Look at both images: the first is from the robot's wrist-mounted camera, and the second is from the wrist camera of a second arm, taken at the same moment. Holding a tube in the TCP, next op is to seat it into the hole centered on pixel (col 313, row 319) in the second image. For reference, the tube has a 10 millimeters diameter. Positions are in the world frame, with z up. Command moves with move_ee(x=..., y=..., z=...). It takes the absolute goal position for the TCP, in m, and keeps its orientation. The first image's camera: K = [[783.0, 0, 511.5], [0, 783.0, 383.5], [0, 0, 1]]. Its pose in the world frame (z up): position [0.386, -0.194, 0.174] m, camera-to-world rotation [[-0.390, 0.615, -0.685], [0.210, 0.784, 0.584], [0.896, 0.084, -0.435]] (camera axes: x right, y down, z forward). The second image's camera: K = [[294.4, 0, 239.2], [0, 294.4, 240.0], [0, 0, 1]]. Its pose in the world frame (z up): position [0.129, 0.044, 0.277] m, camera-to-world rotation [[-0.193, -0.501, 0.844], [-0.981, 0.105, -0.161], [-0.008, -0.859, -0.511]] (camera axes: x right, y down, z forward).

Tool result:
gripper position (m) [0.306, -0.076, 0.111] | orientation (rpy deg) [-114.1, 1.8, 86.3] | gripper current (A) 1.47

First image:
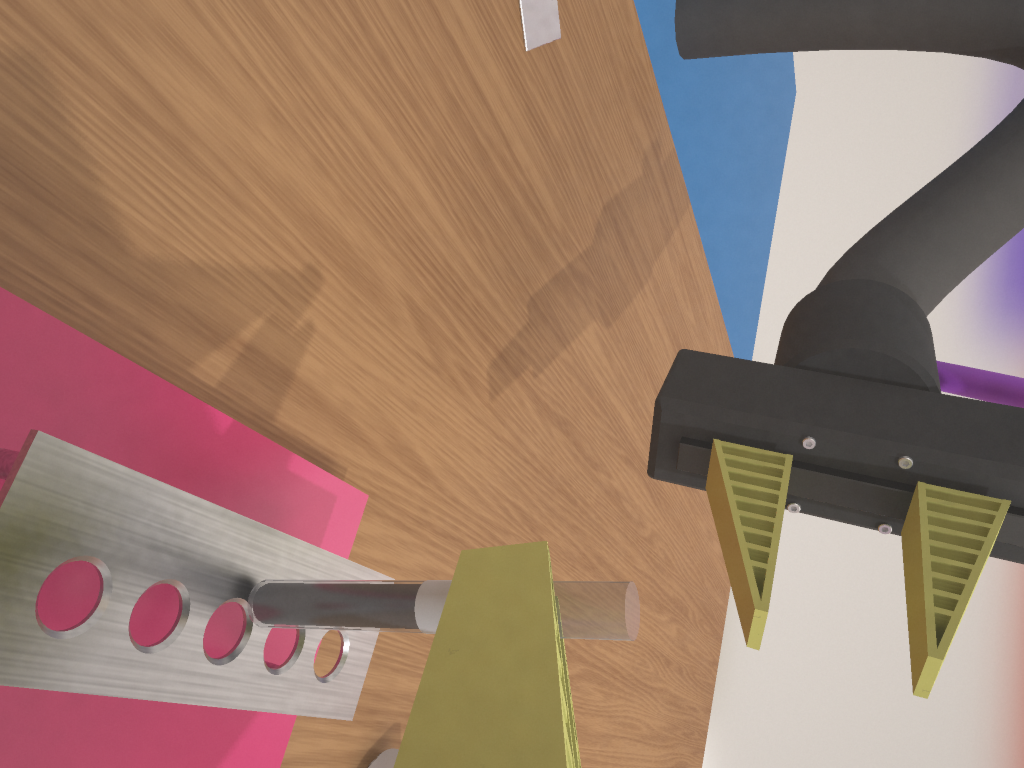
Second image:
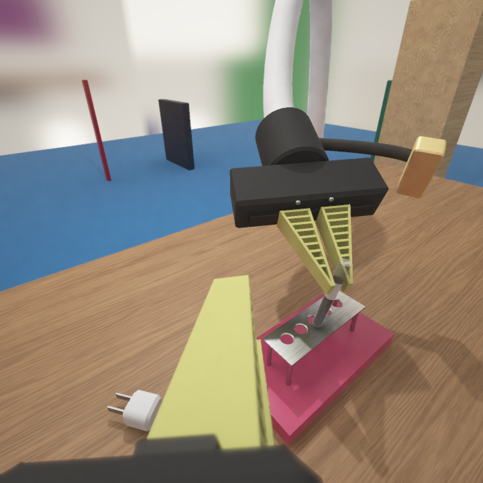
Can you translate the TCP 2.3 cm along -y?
move_ee(x=0.306, y=-0.099, z=0.111)
